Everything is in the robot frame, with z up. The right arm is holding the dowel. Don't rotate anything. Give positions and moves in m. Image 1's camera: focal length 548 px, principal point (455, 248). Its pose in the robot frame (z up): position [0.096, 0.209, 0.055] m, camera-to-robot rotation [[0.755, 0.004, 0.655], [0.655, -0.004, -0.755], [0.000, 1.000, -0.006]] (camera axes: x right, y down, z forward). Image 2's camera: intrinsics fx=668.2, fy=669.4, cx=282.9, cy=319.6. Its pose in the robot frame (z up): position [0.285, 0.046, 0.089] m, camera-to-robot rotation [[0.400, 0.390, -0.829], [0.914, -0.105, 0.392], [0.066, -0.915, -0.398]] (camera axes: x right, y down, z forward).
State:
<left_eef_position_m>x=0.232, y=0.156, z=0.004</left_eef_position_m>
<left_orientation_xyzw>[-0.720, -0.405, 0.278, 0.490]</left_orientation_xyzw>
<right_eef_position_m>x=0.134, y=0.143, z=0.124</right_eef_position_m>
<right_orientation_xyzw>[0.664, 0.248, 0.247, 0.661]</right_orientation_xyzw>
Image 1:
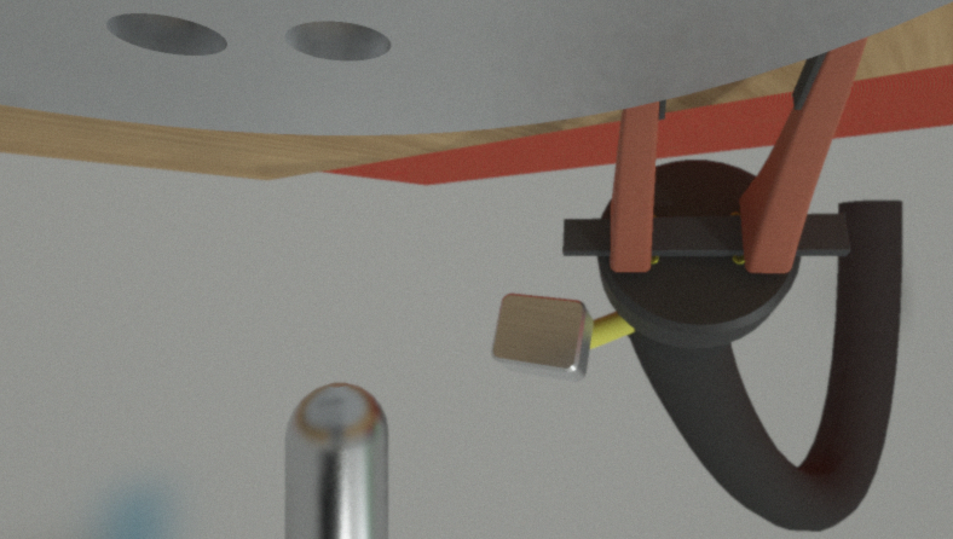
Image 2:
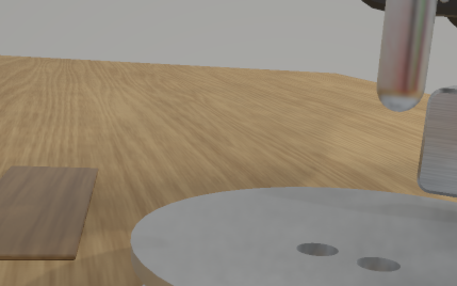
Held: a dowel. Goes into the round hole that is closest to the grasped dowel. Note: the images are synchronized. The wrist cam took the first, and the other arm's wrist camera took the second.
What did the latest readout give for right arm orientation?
[0.664, 0.248, 0.247, 0.661]
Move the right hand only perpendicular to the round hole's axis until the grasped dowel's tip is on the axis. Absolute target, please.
x=0.134, y=0.143, z=0.124
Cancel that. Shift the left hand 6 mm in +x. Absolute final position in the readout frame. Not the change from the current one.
x=0.238, y=0.156, z=0.004
